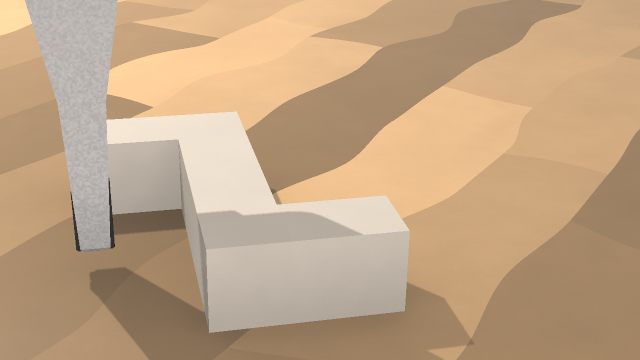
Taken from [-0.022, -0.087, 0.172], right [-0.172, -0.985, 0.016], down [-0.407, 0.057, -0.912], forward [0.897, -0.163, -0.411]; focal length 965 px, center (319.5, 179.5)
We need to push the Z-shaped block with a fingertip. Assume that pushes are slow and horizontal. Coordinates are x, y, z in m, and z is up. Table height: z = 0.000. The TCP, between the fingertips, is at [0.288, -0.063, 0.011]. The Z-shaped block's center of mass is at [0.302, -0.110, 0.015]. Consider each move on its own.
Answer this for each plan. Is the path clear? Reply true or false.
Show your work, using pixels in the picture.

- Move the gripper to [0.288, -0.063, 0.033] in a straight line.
Path of the gripper's tip: [95, 241] to [90, 186]
Height above the table: 0.011 m to 0.033 m
Nothing is in the way.
Answer: true

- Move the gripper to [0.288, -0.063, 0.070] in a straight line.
Path of the gripper's tip: [95, 241] to [81, 82]
Height above the table: 0.011 m to 0.070 m
Nothing is in the way.
Answer: true

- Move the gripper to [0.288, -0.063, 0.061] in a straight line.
Path of the gripper's tip: [95, 241] to [83, 109]
Height above the table: 0.011 m to 0.061 m
Nothing is in the way.
Answer: true
